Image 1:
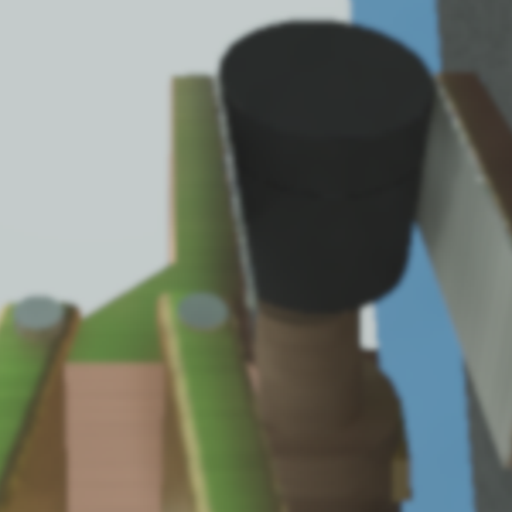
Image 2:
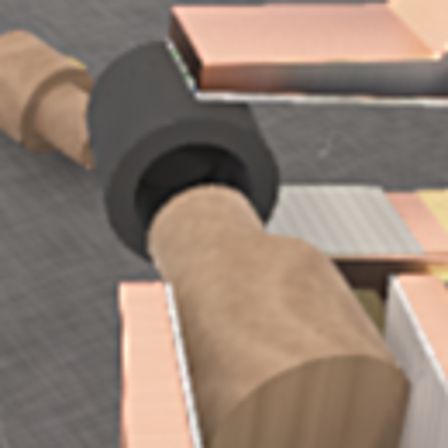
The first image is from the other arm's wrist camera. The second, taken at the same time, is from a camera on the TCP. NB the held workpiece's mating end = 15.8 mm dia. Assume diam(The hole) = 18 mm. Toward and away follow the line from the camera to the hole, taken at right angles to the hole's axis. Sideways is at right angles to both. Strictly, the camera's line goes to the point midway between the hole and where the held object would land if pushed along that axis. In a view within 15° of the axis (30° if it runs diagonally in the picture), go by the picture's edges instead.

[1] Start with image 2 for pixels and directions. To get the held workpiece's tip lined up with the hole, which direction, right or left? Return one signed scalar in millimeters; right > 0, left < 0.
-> 1

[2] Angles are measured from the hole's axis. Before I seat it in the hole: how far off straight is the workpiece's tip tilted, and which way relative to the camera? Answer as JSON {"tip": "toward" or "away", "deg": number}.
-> {"tip": "toward", "deg": 9}

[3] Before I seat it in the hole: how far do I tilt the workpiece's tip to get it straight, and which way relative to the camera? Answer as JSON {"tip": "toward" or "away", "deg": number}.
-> {"tip": "away", "deg": 9}
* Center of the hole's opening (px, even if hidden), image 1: x=308, y=245
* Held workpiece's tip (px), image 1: x=303, y=293
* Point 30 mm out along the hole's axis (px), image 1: x=293, y=398
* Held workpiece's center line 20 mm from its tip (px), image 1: x=309, y=408
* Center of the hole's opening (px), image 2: x=193, y=195
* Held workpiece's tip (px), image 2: x=199, y=229
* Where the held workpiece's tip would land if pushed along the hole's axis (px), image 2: x=188, y=195
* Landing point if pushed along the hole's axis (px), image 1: x=308, y=241
